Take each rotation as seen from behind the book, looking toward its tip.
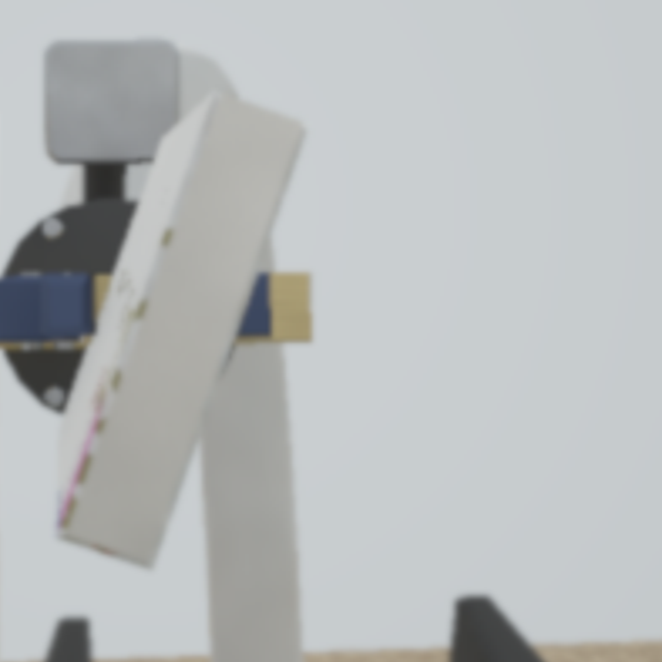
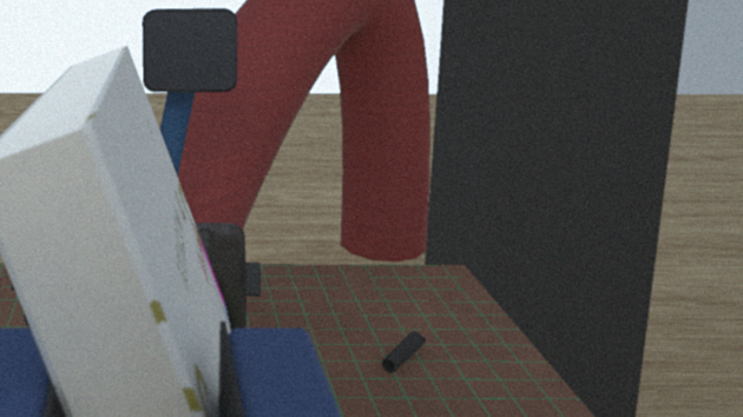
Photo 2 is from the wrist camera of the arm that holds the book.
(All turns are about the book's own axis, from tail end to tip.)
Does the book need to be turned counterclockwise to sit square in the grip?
no
